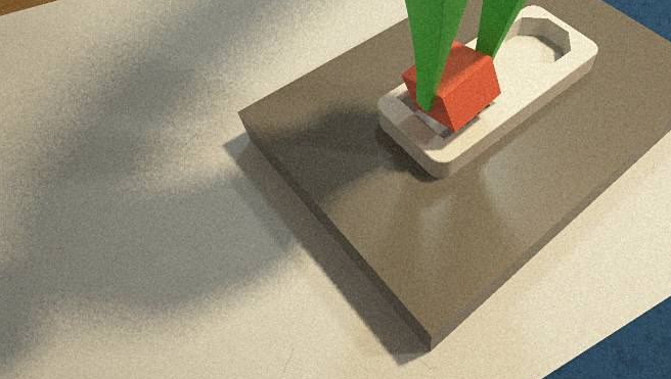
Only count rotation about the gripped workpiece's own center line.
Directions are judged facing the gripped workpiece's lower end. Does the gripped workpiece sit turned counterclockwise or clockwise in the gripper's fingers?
Counterclockwise
